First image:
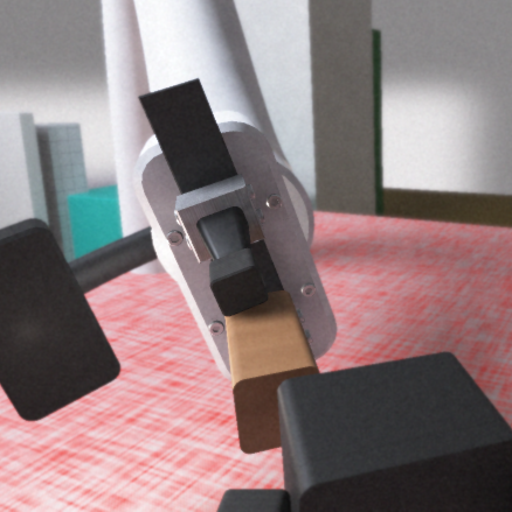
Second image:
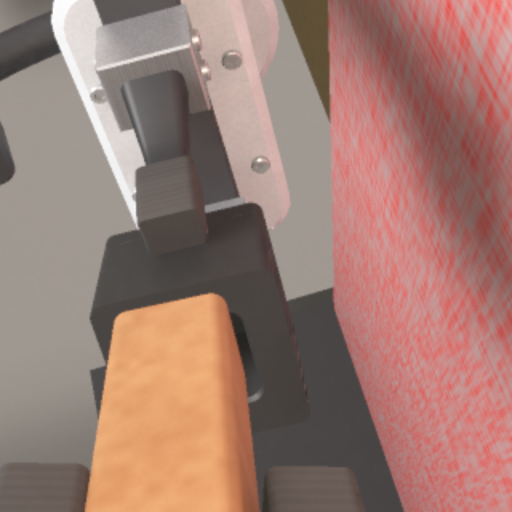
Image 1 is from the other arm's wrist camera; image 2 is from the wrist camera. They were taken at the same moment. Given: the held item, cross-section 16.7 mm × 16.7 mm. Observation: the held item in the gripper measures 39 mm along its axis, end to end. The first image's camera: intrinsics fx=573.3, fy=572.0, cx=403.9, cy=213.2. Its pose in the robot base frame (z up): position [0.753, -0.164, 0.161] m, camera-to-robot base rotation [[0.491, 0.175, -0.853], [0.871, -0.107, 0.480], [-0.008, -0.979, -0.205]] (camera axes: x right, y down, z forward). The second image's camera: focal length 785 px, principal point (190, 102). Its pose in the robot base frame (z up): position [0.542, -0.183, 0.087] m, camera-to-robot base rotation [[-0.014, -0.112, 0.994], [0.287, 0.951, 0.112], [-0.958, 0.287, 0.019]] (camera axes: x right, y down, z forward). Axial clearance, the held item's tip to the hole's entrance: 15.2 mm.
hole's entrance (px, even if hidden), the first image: (372, 442)
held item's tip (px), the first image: (280, 410)
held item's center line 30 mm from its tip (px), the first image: (264, 340)
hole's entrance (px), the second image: (202, 366)
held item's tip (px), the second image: (180, 351)
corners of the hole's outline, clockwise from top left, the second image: (139, 335), (239, 312), (263, 396), (167, 417)
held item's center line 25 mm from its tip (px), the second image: (178, 480)
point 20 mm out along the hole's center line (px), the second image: (203, 453)
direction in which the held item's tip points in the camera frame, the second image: [0.00, -0.30, 0.95]
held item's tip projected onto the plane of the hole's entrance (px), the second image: (182, 294)
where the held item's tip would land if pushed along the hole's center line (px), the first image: (290, 461)
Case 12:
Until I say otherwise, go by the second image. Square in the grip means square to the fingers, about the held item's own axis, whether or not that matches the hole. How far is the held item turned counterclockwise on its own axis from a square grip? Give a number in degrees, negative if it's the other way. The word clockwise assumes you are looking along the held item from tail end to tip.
+15
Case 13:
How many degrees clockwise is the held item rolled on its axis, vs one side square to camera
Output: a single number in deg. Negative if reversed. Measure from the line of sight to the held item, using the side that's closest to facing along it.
-15
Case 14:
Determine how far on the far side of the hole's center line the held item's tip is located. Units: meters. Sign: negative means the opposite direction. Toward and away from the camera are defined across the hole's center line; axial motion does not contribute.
-0.014
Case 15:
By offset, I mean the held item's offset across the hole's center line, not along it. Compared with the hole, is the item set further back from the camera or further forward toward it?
Further forward
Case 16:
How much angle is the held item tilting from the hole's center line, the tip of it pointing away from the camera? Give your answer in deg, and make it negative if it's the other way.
+1
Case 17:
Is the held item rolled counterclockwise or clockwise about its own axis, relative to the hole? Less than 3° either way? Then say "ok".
ok
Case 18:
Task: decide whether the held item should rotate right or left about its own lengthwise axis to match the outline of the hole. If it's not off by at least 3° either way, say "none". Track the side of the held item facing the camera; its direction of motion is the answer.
none
